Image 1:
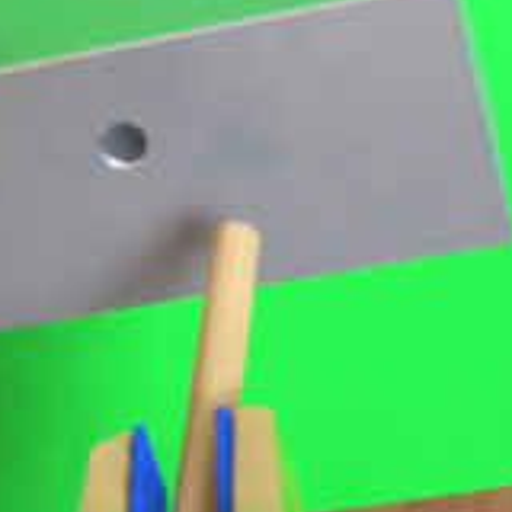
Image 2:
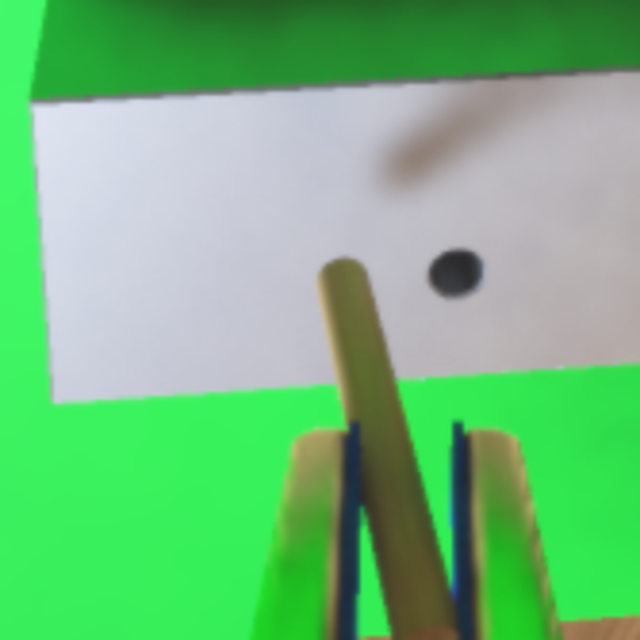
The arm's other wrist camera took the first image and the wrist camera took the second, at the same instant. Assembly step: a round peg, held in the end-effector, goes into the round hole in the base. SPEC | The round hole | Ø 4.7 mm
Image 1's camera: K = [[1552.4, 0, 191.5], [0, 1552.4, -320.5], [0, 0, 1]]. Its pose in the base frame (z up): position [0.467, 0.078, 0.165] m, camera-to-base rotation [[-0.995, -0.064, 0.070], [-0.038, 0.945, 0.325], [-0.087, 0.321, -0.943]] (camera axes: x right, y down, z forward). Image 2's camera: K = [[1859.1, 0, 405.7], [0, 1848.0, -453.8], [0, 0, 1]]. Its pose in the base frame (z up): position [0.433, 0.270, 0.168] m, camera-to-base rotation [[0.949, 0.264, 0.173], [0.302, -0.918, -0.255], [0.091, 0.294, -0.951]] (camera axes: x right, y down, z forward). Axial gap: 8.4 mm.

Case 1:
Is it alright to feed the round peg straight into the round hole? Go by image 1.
No. Tilt the round peg's tail end 8° to the near side, pivoting on its leading end. Shift the round peg 12 mm left and 2 mm to the near side. Then push it straight in.
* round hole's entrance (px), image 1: (124, 145)
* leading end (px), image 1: (236, 239)
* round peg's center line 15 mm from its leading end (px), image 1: (218, 371)
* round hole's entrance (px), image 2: (457, 274)
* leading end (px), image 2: (342, 281)
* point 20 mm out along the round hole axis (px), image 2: (488, 449)
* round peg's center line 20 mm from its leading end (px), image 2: (380, 442)
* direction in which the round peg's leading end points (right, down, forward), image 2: [-0.17, -0.18, 0.97]
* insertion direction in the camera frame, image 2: [-0.09, -0.29, 0.95]
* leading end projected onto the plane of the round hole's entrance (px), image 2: (336, 214)
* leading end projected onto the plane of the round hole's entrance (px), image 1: (241, 183)
